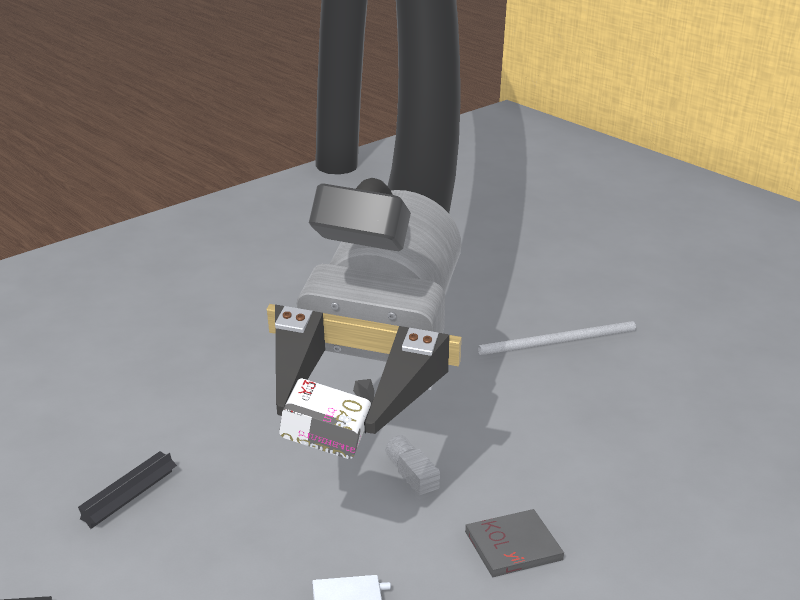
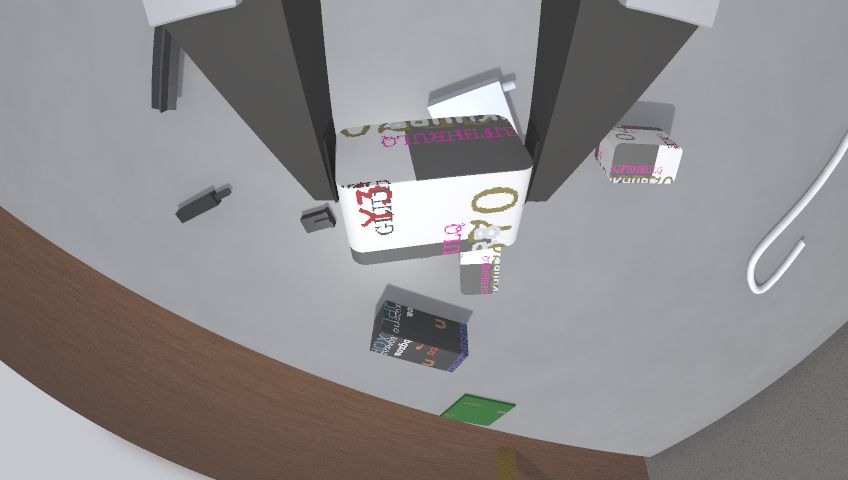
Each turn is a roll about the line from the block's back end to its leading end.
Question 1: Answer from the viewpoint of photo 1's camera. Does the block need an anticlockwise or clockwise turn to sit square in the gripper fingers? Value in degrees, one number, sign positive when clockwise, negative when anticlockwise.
-10
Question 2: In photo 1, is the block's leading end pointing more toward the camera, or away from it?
toward
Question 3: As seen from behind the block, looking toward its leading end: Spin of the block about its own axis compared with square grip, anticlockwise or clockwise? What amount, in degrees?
10 degrees anticlockwise
